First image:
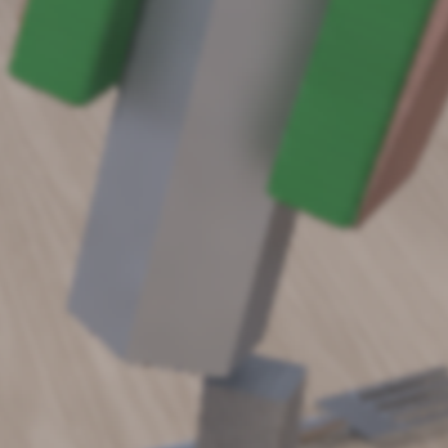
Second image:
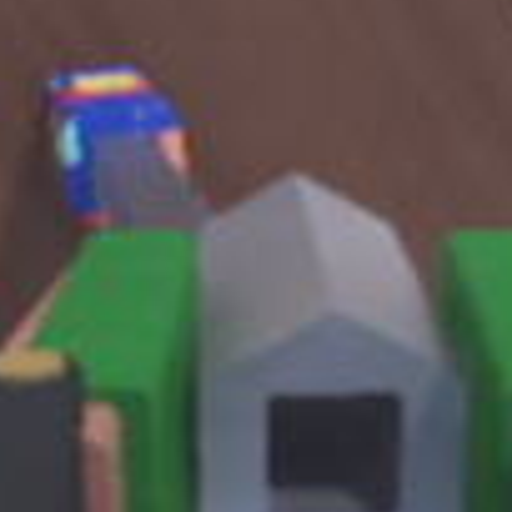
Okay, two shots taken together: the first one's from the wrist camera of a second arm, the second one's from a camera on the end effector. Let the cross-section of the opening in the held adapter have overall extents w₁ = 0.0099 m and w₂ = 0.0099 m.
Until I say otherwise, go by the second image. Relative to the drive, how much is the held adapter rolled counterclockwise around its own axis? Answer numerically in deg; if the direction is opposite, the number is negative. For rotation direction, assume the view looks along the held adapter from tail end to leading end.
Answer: -4

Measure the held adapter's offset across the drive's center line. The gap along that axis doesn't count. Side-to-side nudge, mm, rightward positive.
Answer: -10.8 mm

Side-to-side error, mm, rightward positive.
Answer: 10.8 mm

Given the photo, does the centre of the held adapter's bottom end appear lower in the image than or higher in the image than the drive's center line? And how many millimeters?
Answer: higher, 0.6 mm

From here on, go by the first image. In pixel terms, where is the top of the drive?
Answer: (255, 373)

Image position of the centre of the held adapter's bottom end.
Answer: (164, 326)

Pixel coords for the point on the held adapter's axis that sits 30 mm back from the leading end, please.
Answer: (228, 79)

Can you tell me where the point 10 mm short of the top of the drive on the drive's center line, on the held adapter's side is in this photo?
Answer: (264, 290)

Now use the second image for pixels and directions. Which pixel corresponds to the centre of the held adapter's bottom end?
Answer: (294, 279)

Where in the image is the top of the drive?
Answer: (186, 283)

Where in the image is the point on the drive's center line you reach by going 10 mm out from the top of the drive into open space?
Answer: (200, 309)

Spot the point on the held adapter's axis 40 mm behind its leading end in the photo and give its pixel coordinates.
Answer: (325, 417)

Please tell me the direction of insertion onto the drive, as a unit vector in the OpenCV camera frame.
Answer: [-0.20, -0.32, 0.92]

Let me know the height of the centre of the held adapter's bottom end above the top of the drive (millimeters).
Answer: 3.0 mm

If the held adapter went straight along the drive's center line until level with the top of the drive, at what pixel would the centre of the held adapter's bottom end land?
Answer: (288, 272)

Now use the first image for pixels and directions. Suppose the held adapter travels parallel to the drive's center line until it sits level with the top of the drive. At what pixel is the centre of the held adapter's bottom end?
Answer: (162, 350)

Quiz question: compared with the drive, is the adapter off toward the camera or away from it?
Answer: Away from it

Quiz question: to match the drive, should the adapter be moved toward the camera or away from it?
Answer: Toward it
